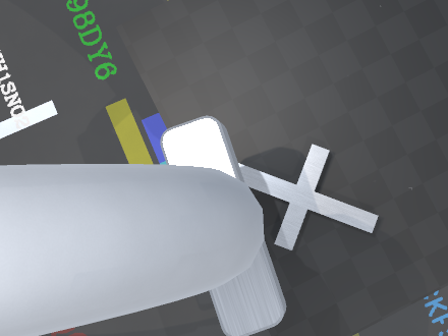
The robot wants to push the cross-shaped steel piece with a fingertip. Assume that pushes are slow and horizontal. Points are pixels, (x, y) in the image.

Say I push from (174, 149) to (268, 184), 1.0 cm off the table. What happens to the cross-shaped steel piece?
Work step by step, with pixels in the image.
In the image, it goes mostly right.
The center of mass is at (302, 197).
The push's line passes through the center of mass.
Pushing right, through the center of mass, slides it with almost no turn.
Answer: It slides along with almost no turn.
